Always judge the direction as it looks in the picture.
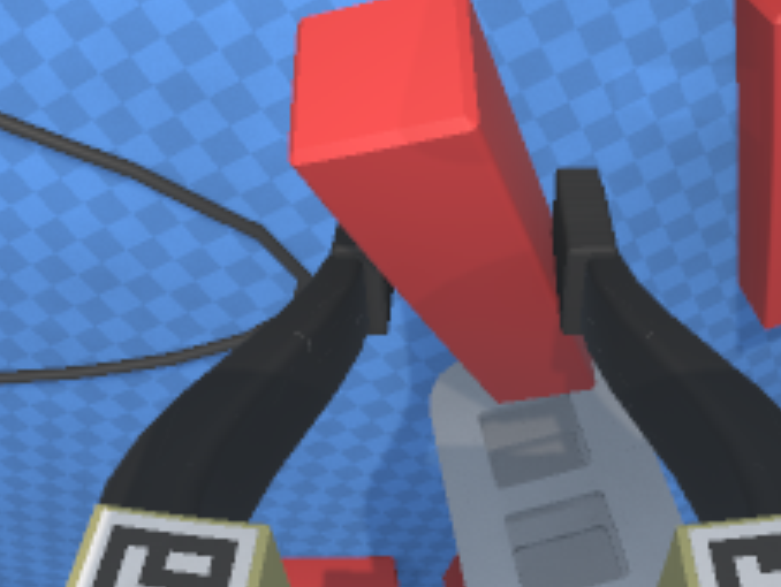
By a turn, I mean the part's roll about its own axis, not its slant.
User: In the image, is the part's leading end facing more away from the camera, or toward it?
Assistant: Away
